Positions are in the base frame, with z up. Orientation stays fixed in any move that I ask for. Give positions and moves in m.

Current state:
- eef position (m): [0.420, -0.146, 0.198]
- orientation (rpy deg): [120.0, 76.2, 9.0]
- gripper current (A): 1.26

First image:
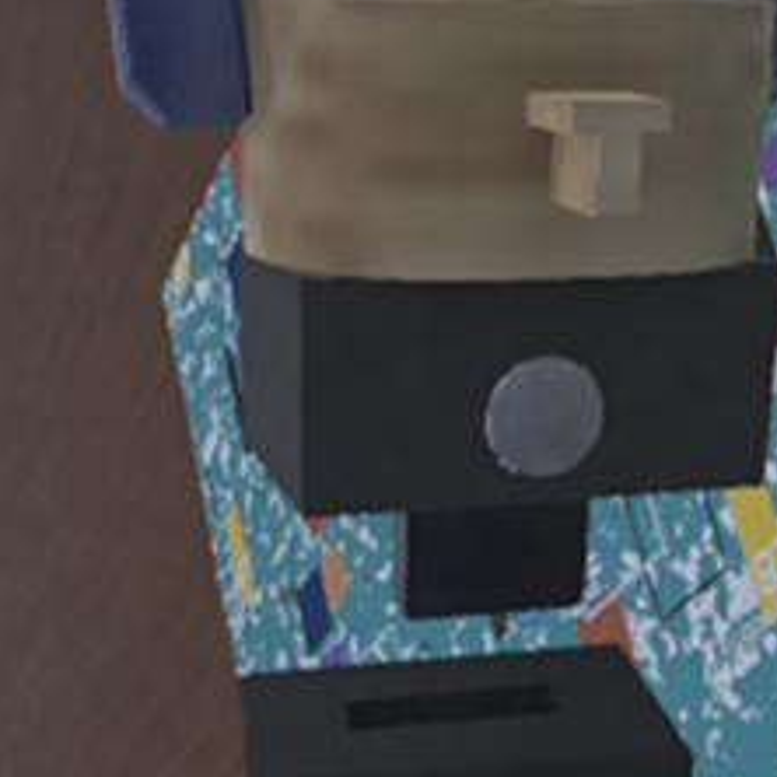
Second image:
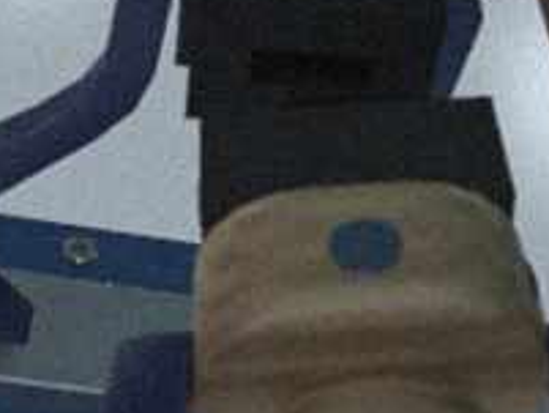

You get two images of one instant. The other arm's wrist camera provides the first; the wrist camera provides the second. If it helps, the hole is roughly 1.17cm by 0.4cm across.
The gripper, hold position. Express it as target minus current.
[0.000, 0.000, 0.000]
